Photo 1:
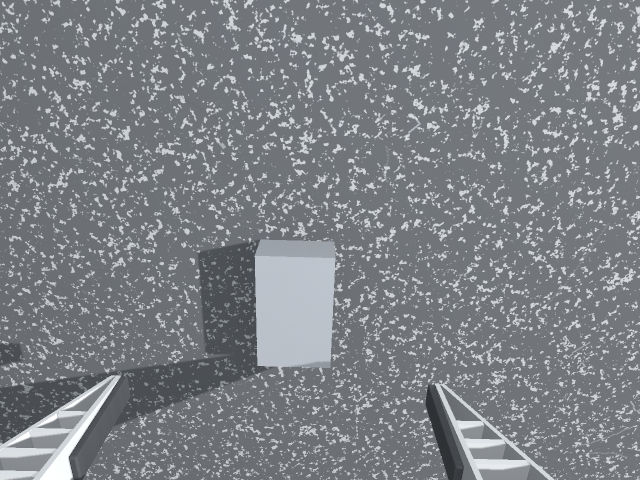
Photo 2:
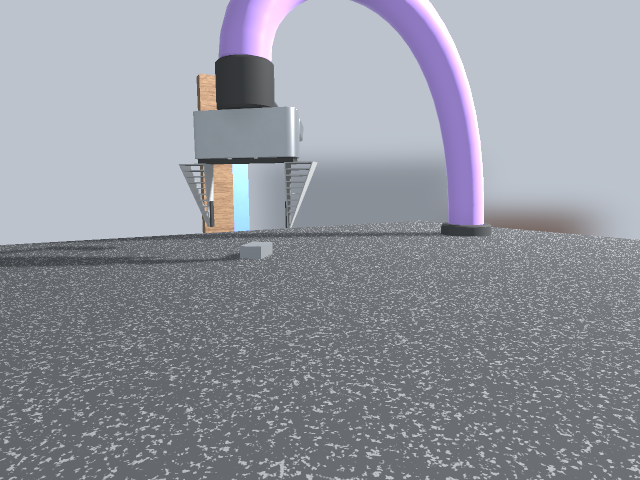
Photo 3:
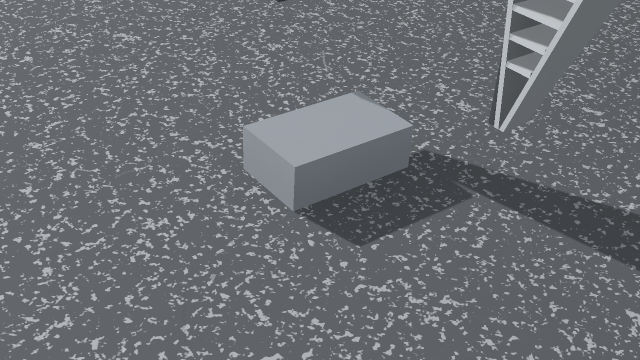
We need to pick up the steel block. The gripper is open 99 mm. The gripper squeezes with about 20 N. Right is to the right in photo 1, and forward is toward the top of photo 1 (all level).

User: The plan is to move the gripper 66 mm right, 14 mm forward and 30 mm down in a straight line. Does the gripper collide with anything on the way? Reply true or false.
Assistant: true
